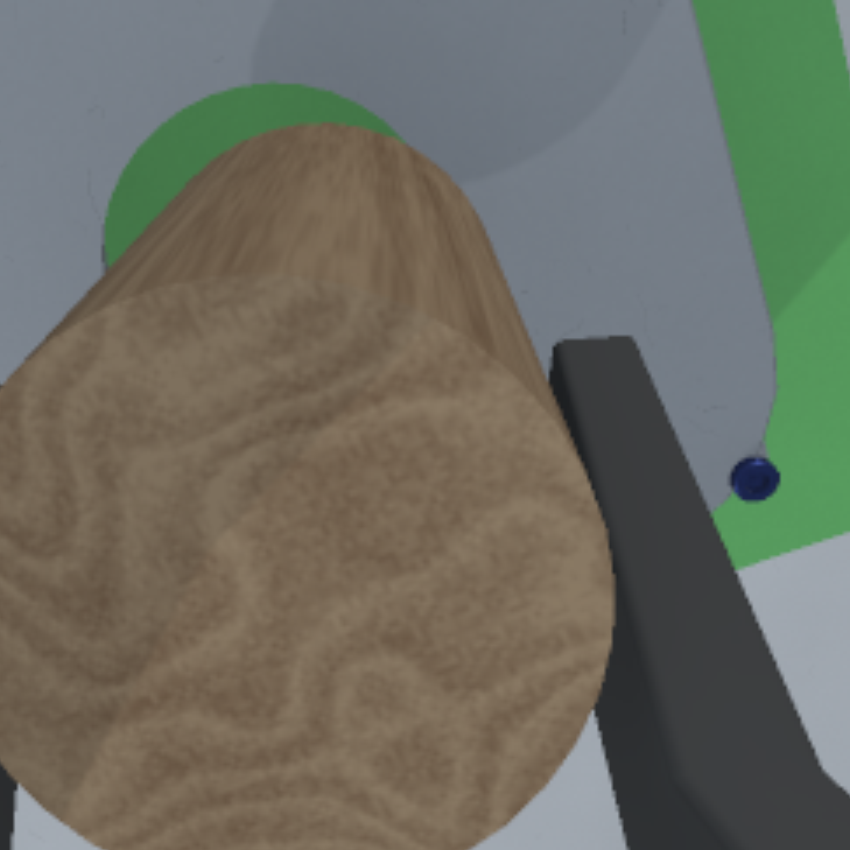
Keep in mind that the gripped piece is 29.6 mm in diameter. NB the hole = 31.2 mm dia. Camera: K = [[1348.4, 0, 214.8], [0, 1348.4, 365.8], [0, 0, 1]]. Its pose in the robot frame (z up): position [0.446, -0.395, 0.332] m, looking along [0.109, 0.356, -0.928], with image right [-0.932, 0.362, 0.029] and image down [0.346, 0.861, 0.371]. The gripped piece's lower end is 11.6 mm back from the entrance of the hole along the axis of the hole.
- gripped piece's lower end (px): (319, 300)

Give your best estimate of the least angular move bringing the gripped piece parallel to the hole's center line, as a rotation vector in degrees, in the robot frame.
[-8, -6, 0]

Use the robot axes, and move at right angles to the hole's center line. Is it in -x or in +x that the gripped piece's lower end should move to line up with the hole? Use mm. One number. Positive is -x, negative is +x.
-2.8
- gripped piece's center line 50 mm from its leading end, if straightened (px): (421, 628)
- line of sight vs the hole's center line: 18°
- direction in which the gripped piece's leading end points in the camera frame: [0.12, -0.28, 0.95]

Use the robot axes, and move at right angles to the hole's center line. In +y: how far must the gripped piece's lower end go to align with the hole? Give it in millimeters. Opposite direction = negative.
-1.7

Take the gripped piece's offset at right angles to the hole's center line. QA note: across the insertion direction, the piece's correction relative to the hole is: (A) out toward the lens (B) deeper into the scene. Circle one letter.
A

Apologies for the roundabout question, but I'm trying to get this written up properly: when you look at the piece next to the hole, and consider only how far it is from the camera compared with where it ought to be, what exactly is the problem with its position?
It's too far from the camera

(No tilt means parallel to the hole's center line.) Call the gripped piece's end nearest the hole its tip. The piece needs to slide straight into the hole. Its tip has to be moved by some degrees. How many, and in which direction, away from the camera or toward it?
8 degrees, toward the camera.

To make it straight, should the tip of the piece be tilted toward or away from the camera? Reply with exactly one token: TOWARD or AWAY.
TOWARD

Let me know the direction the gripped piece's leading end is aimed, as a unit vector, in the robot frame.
[-0.10, 0.14, -0.98]

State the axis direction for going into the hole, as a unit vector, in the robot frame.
[0.00, 0.00, -1.00]
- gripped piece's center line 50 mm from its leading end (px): (276, 537)

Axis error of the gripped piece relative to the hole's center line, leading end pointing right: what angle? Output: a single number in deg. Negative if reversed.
+7
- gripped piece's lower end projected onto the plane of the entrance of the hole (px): (307, 259)
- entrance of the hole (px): (272, 253)
